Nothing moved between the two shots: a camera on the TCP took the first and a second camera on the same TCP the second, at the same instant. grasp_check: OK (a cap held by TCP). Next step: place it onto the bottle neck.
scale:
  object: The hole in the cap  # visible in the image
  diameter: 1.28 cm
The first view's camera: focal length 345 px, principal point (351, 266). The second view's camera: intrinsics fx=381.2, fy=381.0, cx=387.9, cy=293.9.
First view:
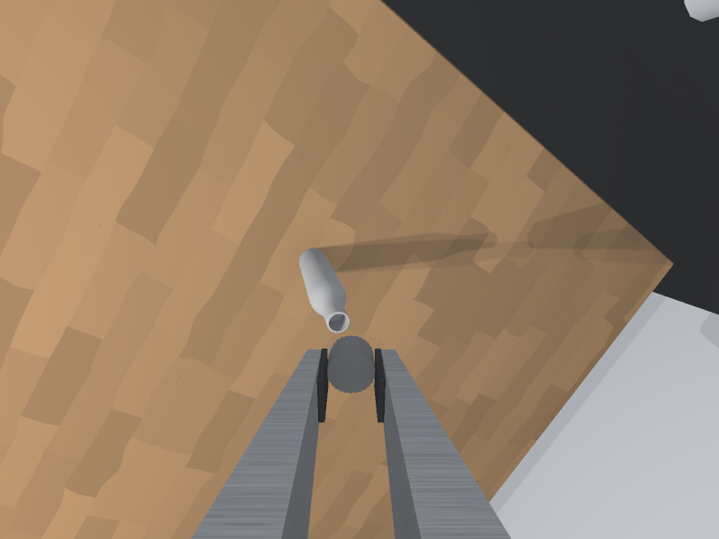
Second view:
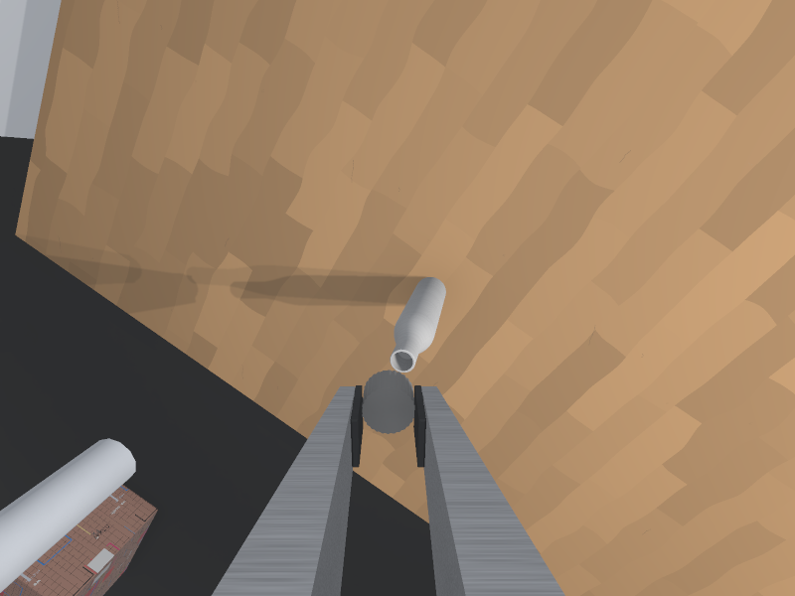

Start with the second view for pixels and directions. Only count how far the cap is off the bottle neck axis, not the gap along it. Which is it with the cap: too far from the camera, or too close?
Too close to the camera, 1.3 mm.
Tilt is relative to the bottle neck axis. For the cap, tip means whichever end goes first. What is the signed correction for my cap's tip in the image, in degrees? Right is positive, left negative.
12°
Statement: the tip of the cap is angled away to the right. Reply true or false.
false
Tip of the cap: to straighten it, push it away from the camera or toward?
Toward
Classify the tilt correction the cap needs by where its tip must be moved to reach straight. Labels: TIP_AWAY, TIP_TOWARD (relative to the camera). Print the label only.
TIP_TOWARD
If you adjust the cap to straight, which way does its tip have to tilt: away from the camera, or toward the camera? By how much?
Toward the camera, 4 degrees
